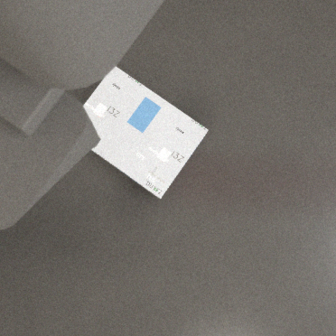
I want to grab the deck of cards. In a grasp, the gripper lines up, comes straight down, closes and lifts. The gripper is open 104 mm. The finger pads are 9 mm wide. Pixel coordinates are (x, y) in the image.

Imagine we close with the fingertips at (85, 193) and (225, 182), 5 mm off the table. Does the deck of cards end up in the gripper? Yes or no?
No
